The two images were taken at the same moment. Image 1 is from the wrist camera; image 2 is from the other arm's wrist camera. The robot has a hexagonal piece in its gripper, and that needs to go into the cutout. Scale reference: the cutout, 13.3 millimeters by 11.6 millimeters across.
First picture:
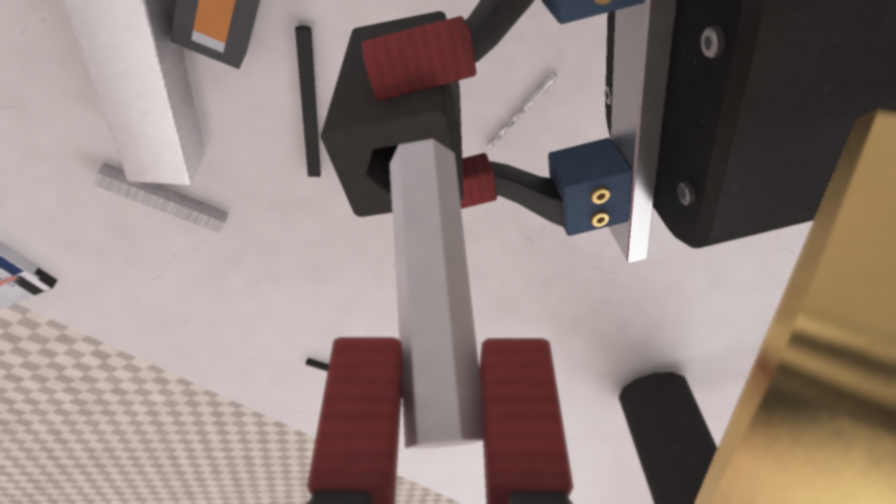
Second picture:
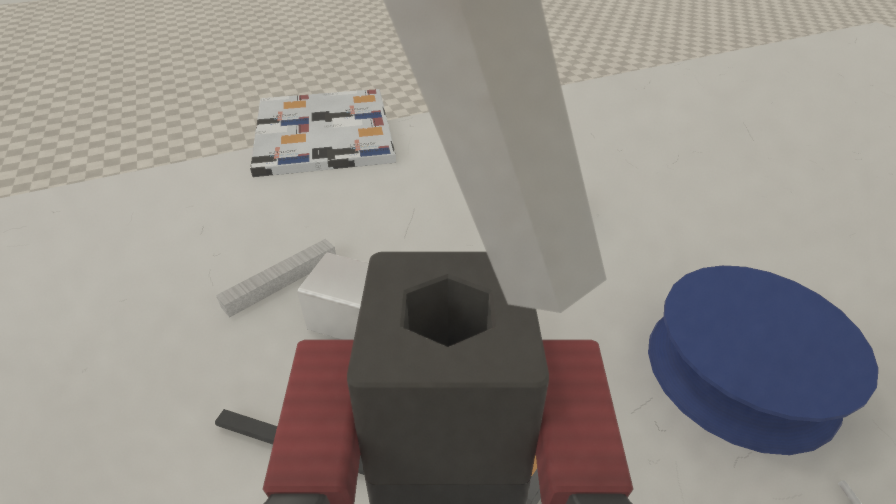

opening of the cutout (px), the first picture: [395, 169]
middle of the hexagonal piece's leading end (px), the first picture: [421, 158]
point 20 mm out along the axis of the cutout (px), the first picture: [388, 235]
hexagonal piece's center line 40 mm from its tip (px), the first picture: [441, 387]
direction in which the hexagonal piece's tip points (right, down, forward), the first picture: [-0.09, -0.91, 0.41]
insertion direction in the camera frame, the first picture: [0.00, -0.72, 0.69]
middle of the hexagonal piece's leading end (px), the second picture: [552, 273]
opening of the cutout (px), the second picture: [447, 307]
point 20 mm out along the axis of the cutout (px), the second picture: [447, 176]
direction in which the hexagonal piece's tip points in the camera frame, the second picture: [0.34, 0.73, 0.59]
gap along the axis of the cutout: 13.2 mm
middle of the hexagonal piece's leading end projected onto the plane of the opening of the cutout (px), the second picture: [538, 357]
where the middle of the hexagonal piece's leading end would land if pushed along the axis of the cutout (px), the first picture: [424, 118]

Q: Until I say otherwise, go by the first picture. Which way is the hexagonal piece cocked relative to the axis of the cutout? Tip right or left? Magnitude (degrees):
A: left, 7.5 deg

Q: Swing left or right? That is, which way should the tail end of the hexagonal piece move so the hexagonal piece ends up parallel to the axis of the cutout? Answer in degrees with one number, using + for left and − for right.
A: 7.5

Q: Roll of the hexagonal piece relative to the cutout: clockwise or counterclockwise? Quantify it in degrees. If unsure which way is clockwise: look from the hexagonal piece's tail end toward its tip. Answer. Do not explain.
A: clockwise, 0.9 deg

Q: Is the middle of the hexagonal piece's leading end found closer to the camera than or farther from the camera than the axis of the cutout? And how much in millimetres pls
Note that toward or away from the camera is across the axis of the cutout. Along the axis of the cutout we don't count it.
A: closer, 13.2 mm

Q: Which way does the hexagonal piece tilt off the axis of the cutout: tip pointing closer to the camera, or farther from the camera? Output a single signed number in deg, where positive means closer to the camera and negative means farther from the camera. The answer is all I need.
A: 18.8

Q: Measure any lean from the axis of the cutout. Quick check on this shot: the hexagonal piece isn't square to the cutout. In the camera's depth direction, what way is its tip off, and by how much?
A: Toward the camera, 18.8°

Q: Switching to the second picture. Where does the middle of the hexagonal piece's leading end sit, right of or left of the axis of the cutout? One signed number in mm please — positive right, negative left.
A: 12.0

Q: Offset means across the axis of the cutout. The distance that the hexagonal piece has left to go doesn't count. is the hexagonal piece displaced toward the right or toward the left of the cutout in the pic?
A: toward the right
